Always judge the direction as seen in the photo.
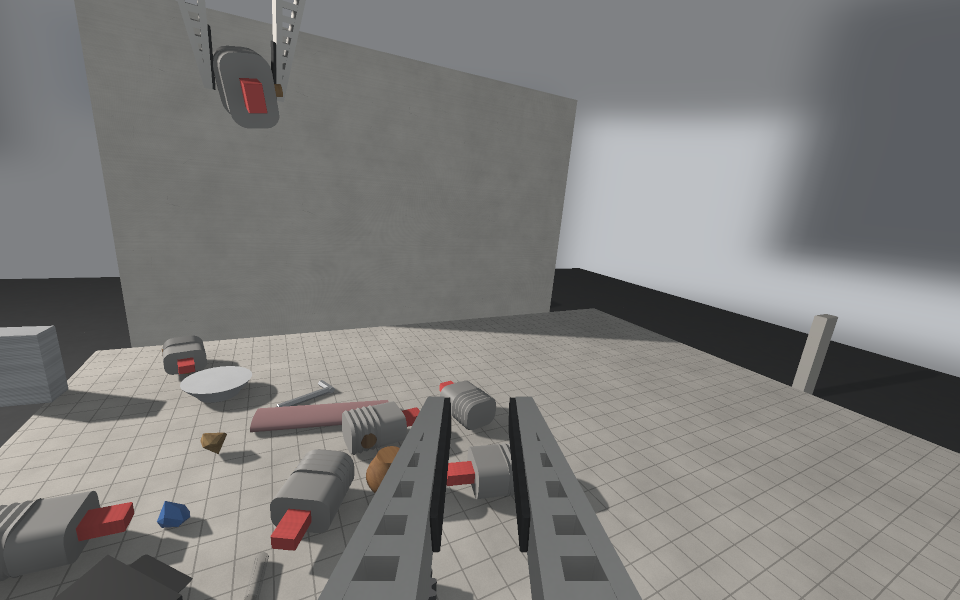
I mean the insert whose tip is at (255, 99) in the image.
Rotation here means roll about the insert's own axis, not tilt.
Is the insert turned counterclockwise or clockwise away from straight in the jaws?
Counterclockwise

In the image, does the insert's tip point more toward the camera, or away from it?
Toward

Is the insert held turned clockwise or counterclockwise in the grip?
Counterclockwise
